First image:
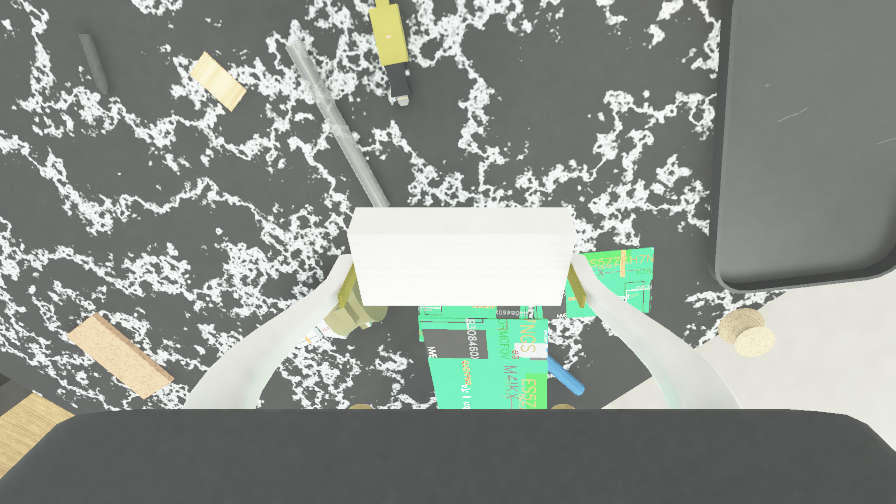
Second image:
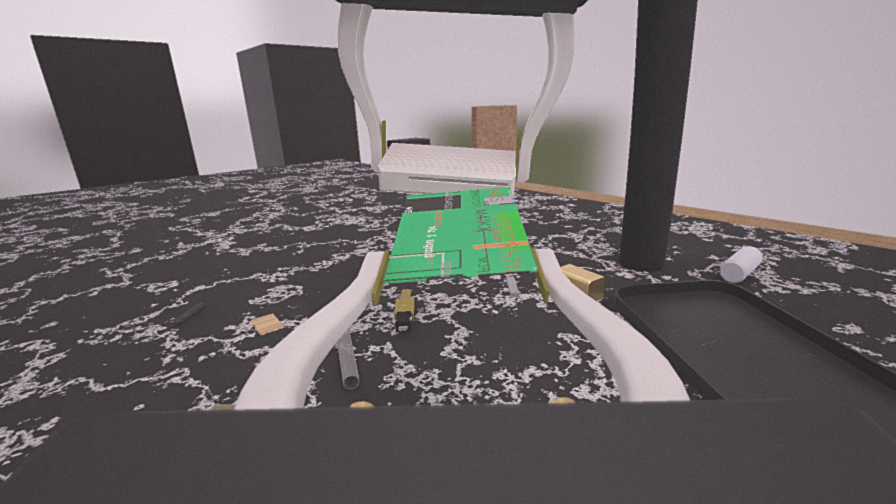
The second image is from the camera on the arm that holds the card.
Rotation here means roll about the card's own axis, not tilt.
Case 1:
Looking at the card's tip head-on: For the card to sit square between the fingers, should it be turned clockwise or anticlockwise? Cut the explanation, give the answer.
Anticlockwise
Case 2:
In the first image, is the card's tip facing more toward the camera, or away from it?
Toward
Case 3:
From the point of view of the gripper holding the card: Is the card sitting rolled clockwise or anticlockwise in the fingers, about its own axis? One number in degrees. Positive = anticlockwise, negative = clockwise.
4
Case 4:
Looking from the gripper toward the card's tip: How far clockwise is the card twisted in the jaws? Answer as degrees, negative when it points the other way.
-4
